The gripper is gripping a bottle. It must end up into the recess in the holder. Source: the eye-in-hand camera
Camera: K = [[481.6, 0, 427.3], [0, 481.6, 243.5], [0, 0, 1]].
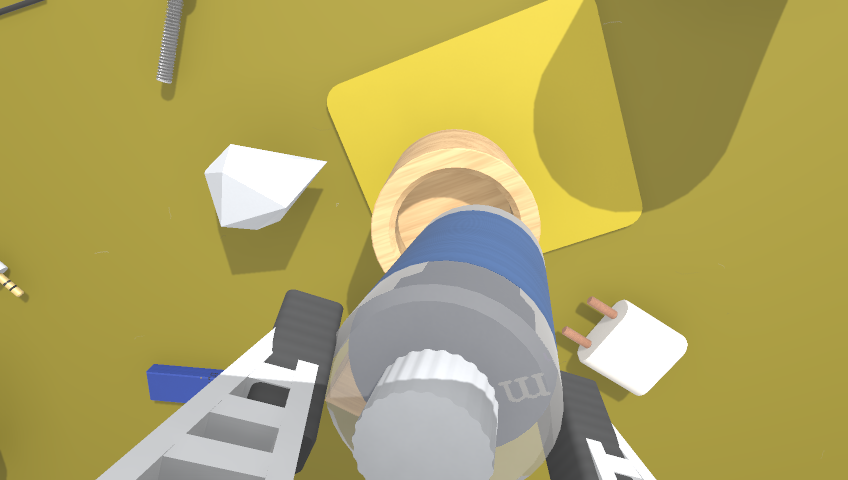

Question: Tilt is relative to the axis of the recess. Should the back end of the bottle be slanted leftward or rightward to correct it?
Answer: It should be slanted rightward.
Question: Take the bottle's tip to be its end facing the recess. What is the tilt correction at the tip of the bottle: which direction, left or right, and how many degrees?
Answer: Left, 8°
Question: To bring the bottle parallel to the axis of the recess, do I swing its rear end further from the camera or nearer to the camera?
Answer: further
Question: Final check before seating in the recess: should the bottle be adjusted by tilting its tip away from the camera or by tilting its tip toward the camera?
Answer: It should be adjusted by tilting its tip 6° toward the camera.
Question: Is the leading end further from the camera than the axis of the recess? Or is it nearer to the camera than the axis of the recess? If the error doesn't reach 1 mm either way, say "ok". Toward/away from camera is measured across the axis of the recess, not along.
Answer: further
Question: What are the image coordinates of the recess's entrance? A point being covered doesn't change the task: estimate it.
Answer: (455, 233)
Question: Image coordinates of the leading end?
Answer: (477, 268)
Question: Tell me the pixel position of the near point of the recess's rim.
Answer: (448, 173)
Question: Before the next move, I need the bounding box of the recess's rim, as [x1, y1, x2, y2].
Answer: [394, 173, 515, 288]
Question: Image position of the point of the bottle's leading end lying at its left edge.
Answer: (419, 271)
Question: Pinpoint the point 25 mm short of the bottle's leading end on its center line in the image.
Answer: (468, 298)
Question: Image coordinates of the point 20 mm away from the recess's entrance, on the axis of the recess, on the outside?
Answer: (456, 254)
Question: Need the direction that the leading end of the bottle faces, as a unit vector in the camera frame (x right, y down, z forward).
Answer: [0.19, -0.26, 0.95]
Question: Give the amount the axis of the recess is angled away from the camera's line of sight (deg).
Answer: 19°
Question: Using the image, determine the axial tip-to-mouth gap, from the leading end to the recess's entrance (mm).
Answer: 19.9 mm
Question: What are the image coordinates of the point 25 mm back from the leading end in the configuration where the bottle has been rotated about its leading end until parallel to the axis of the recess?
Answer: (482, 306)
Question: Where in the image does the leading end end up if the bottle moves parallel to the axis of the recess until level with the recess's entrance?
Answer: (473, 246)
